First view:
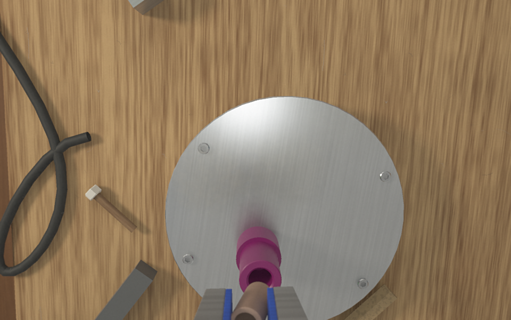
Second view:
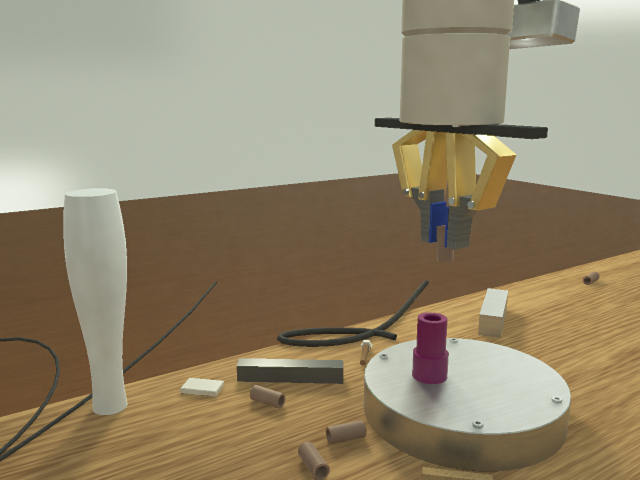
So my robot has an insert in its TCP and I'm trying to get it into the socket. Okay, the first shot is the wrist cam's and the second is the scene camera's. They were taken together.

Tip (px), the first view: (258, 296)
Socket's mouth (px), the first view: (260, 280)
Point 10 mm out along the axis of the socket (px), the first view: (261, 291)
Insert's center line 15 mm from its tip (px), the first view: (250, 313)
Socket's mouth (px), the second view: (432, 317)
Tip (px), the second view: (445, 261)
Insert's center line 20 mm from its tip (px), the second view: (444, 230)
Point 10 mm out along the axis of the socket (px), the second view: (433, 303)
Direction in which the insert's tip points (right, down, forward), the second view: [0.02, 1.00, 0.00]
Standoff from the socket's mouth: 36.0 mm
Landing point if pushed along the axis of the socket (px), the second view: (442, 312)
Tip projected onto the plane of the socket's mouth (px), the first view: (256, 256)
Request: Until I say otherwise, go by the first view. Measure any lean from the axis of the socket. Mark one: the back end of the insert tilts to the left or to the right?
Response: left
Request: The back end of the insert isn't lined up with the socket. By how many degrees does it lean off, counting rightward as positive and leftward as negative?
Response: -11°
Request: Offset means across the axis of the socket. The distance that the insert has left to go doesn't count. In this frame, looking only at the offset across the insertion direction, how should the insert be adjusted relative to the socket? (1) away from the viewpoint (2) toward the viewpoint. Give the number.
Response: 1
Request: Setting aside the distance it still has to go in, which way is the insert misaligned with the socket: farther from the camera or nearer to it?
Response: Nearer
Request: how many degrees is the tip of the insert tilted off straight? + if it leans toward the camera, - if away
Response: -8°
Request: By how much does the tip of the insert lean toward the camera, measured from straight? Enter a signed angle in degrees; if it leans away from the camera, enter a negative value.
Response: -8°
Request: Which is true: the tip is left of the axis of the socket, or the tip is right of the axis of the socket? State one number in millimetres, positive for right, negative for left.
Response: -1.1
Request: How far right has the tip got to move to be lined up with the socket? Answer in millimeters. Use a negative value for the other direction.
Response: +1.1
